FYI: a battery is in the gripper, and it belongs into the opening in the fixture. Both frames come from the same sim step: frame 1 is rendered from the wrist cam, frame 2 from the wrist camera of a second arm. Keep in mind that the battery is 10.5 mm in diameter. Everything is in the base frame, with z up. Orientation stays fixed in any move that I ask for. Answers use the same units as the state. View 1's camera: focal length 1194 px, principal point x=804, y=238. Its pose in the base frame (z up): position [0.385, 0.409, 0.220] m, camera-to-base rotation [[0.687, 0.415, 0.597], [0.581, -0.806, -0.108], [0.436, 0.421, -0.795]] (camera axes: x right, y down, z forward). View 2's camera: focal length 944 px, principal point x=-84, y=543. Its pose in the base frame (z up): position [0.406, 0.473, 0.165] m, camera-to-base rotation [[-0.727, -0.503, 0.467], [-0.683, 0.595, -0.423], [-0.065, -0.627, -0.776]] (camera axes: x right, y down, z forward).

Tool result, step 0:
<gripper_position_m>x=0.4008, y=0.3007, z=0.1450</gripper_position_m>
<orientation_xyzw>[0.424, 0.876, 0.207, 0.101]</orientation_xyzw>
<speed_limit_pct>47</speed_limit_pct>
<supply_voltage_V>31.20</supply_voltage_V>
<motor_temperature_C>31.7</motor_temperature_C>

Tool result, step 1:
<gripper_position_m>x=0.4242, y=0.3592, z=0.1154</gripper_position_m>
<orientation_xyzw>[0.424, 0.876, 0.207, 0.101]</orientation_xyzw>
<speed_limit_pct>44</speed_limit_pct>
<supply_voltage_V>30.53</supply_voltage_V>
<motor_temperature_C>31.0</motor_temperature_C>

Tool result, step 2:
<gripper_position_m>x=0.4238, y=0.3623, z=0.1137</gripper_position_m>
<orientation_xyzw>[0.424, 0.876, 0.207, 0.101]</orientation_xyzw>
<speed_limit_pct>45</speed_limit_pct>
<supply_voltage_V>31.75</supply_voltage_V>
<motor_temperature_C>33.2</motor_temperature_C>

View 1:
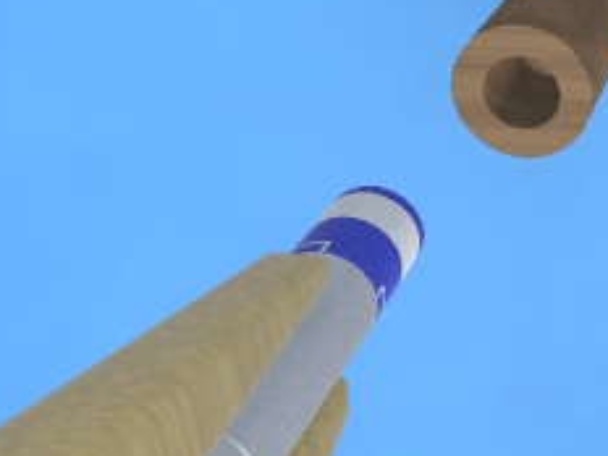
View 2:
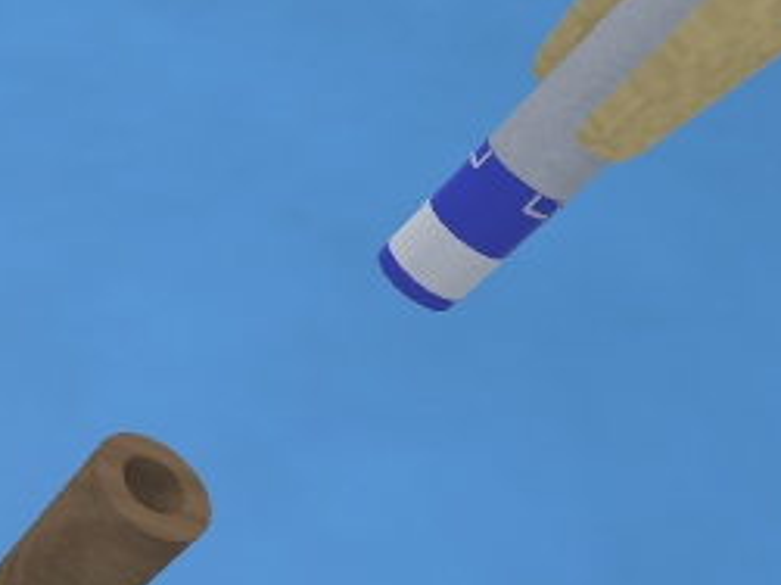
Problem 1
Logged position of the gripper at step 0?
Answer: x=0.4008, y=0.3007, z=0.1450
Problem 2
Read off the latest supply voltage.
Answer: 31.75 V
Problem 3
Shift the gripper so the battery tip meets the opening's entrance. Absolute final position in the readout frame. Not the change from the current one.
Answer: x=0.4435, y=0.3778, z=0.0775
